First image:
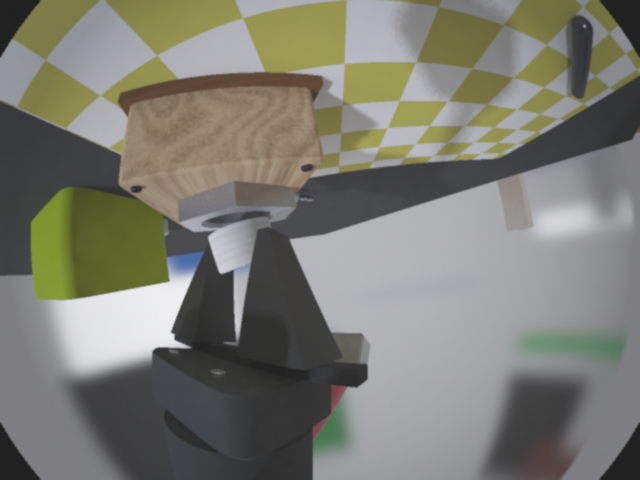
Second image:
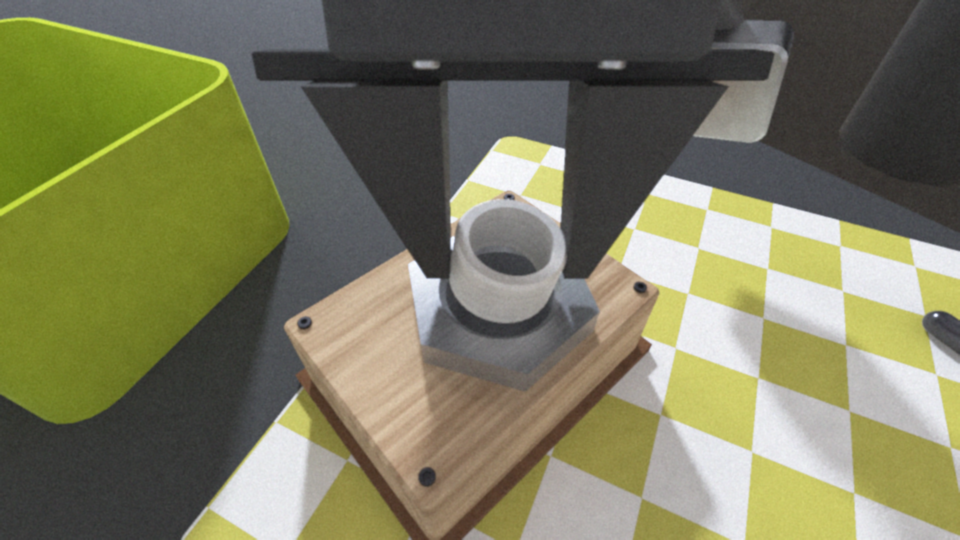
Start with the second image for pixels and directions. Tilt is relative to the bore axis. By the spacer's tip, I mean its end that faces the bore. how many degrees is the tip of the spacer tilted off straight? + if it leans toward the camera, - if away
-6°

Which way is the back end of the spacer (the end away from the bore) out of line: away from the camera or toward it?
Toward it

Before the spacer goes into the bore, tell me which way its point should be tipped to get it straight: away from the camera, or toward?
Toward

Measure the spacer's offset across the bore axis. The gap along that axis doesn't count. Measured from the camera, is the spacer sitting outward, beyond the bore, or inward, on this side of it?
Outward

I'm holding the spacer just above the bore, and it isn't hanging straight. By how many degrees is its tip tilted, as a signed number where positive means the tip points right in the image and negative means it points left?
-8°

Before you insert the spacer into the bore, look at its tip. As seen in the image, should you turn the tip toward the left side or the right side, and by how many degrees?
The right side, 8 degrees

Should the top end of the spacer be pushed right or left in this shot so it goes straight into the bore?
Left.
